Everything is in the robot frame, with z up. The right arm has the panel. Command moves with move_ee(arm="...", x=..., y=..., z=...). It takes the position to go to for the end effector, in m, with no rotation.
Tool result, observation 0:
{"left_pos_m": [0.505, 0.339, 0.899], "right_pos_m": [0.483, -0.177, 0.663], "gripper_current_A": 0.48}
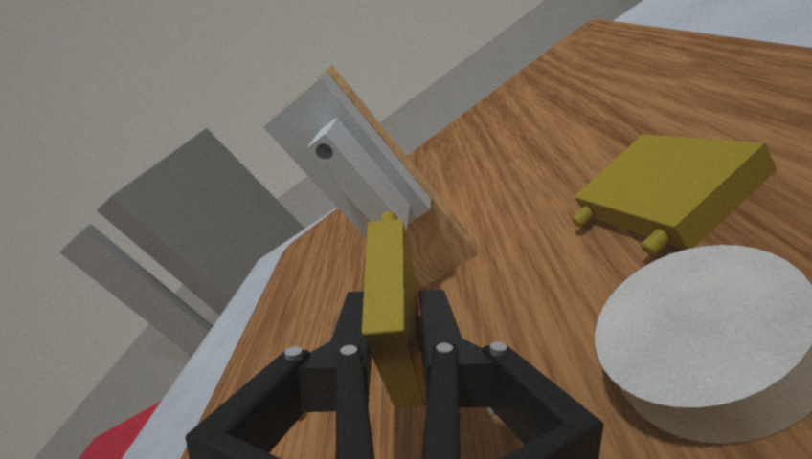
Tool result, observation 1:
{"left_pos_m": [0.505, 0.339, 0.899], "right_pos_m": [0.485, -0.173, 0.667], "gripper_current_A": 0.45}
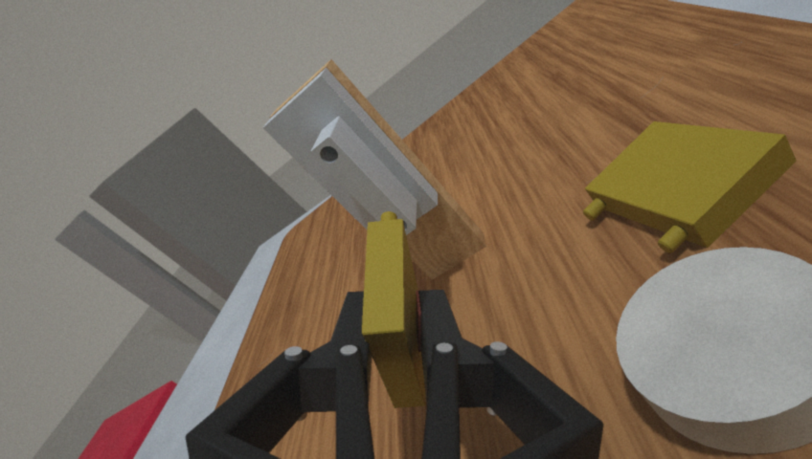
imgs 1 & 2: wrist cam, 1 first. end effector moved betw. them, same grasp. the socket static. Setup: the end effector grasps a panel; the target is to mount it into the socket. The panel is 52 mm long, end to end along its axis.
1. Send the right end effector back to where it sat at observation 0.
move_ee(arm="right", x=0.483, y=-0.177, z=0.663)

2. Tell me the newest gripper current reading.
0.45 A
